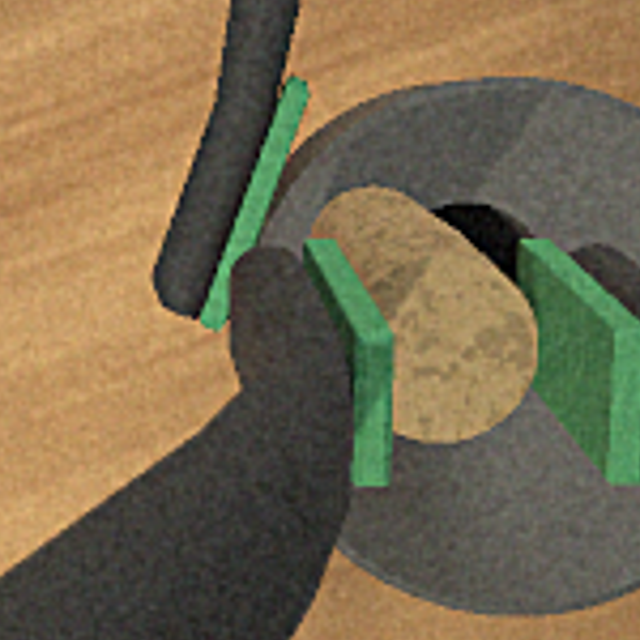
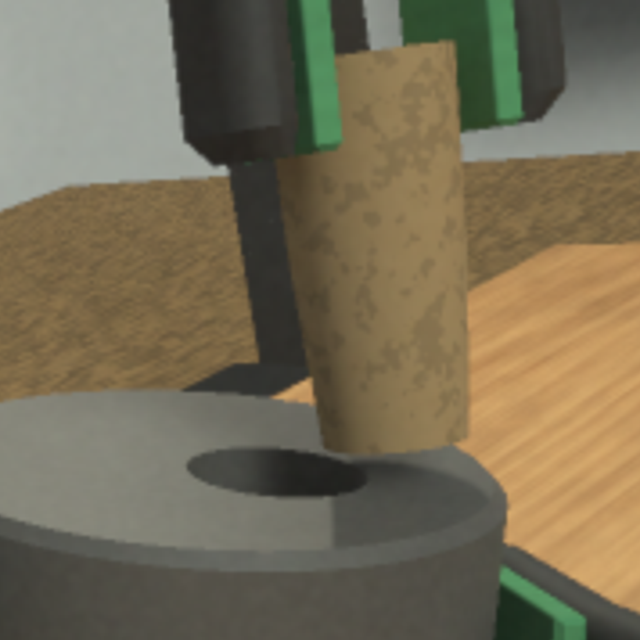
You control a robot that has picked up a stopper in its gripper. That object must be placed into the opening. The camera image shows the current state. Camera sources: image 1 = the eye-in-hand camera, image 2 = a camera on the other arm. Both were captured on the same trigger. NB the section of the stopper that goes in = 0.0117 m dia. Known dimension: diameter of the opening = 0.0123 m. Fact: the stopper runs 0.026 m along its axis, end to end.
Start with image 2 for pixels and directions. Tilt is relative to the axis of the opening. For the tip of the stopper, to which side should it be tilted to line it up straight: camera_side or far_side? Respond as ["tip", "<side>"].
["tip", "far_side"]
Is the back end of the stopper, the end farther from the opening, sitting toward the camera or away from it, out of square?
Away from it
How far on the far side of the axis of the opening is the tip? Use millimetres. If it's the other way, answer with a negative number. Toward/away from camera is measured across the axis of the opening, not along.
2.6
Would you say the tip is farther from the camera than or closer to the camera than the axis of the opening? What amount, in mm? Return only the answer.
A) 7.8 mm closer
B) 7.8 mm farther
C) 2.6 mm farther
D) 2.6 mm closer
C
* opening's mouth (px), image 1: (468, 280)
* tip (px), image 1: (370, 247)
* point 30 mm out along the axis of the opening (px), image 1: (534, 325)
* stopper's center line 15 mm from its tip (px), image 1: (407, 300)
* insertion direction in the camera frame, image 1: [0.08, 0.02, 1.00]
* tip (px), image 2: (395, 440)
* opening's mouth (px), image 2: (275, 471)
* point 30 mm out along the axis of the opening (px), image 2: (307, 30)
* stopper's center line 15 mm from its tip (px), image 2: (373, 225)
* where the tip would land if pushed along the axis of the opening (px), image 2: (392, 471)
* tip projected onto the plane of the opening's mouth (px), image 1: (368, 245)
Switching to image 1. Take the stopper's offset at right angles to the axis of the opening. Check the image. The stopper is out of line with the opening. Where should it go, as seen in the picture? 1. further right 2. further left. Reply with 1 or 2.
1
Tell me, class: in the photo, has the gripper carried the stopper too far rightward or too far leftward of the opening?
It has carried it too far leftward.
